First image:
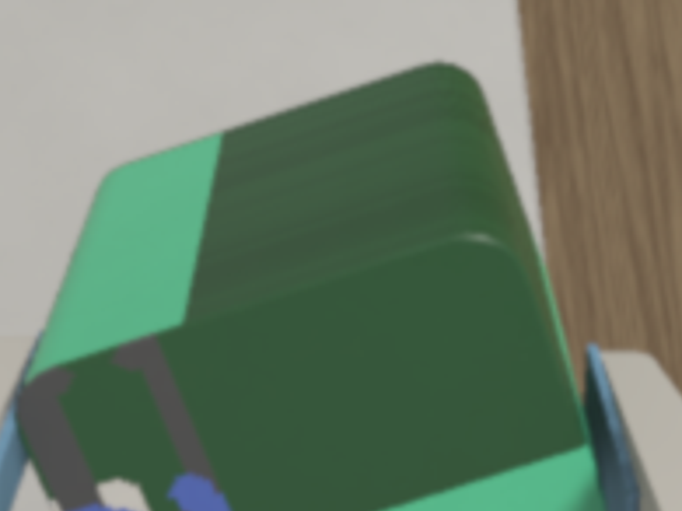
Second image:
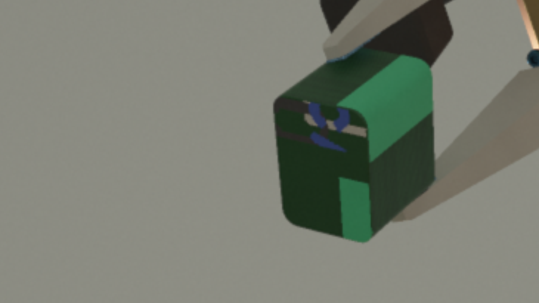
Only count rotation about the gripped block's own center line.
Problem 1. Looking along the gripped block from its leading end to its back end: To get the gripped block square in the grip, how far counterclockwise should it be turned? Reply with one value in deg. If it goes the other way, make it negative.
22

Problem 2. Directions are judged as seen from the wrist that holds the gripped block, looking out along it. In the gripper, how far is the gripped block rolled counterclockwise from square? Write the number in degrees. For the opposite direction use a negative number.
22

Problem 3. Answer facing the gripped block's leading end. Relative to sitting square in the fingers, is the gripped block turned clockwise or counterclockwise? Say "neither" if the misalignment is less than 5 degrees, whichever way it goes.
Clockwise
